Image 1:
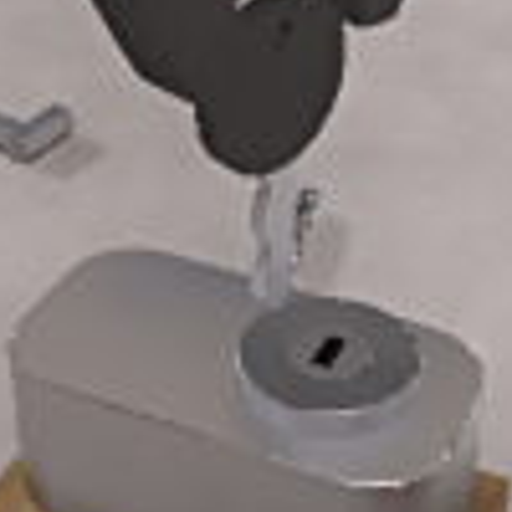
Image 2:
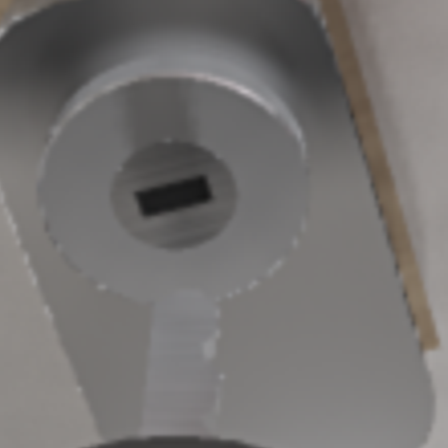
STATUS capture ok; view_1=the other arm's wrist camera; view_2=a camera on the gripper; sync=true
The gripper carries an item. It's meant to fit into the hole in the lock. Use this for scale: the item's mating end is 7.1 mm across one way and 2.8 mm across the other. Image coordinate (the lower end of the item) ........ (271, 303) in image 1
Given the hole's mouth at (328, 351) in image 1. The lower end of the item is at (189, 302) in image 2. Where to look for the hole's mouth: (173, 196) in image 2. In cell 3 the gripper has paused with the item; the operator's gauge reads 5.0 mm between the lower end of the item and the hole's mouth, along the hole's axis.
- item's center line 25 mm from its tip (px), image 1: (272, 166)
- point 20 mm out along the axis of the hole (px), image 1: (332, 245)
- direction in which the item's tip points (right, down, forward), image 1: [0.00, 0.81, 0.58]
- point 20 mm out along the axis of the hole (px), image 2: (166, 294)
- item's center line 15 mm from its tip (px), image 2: (186, 384)
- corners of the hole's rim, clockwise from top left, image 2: (133, 192), (205, 173), (214, 200), (142, 218)
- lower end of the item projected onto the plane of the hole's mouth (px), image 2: (190, 278)
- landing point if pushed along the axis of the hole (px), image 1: (270, 329)
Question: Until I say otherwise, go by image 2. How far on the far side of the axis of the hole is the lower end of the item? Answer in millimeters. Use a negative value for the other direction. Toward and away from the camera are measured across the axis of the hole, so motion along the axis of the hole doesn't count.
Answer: 10.2
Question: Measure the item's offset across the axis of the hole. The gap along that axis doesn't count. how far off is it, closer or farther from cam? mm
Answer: farther, 10.2 mm
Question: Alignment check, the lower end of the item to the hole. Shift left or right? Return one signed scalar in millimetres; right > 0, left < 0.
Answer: -2.2
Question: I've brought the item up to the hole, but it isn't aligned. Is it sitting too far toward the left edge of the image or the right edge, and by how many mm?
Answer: The right edge, 2.2 mm
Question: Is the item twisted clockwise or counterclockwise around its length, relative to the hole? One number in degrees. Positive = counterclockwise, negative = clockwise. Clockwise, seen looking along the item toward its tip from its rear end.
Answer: -18
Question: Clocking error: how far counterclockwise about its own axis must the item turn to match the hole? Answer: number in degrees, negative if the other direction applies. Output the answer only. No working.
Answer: 18
